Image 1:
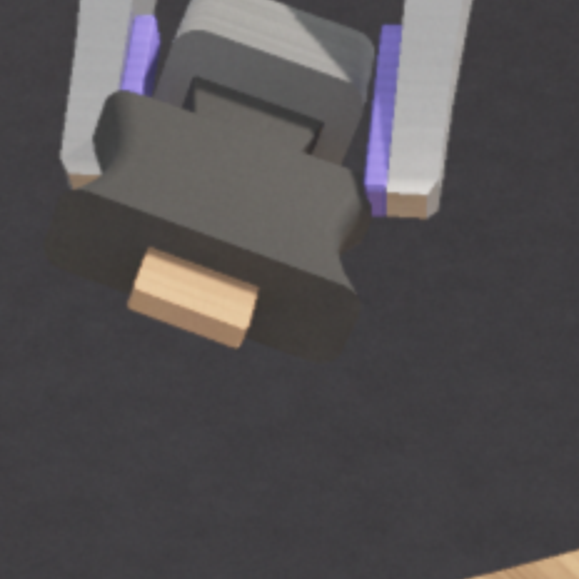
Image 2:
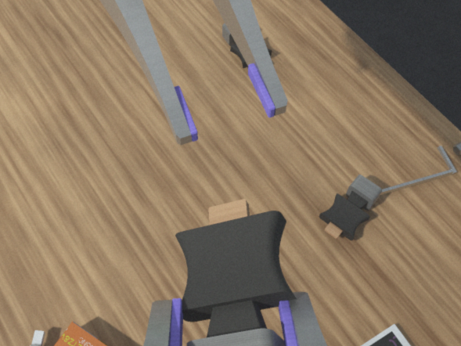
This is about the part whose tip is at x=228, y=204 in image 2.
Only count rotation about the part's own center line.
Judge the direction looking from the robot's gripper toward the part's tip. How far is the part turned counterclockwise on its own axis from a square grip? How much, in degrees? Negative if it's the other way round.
19
